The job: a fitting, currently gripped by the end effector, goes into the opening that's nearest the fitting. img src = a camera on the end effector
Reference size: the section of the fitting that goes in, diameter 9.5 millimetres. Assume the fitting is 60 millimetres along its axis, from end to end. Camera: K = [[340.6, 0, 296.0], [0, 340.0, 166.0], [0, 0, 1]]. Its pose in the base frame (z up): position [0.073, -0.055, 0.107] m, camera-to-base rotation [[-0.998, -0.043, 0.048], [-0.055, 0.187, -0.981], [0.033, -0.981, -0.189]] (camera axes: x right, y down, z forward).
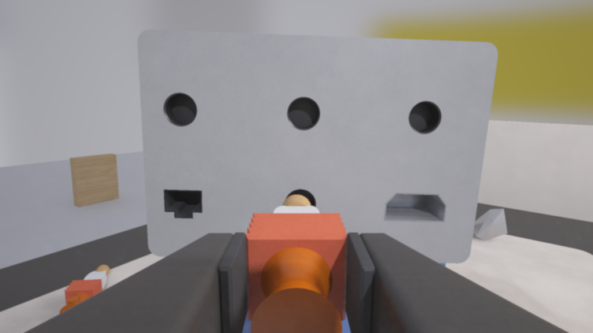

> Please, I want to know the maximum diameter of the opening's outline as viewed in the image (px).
29
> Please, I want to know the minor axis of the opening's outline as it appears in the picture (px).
27
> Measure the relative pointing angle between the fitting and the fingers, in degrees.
0.0
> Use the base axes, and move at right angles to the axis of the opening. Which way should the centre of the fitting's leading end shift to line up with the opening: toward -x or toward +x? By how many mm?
1.6 mm -x
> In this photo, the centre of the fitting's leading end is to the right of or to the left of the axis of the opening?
Left
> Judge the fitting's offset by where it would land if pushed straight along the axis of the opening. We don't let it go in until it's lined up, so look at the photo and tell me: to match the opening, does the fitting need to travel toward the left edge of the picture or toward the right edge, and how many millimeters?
Toward the right edge, 1.4 mm
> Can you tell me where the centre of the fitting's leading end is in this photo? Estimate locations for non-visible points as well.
(296, 208)
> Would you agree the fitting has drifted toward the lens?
Yes
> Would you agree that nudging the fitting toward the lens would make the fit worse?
Yes
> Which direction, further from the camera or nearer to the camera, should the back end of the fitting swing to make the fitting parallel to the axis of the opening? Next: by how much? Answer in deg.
0.5° further
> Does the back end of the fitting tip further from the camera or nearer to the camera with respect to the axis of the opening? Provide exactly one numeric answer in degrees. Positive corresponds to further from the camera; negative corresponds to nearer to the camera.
-0.5
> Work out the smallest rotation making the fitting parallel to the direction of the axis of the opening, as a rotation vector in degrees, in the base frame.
[0, 0, 1]
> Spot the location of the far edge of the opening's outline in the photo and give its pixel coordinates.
(301, 217)
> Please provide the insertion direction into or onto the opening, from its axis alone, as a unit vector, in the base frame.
[0.07, -1.00, 0.00]
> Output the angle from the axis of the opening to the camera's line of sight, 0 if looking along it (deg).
17.4
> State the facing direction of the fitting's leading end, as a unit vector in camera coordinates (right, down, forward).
[0.00, -0.18, 0.98]
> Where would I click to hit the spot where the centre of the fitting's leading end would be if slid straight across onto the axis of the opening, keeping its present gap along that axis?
(301, 213)
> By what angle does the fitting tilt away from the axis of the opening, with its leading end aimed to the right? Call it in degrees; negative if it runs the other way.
0.9
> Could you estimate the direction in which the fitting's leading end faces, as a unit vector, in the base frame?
[0.06, -1.00, -0.01]
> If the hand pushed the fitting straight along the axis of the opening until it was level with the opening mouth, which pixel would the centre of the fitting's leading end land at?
(296, 199)
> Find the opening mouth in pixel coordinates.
(300, 204)
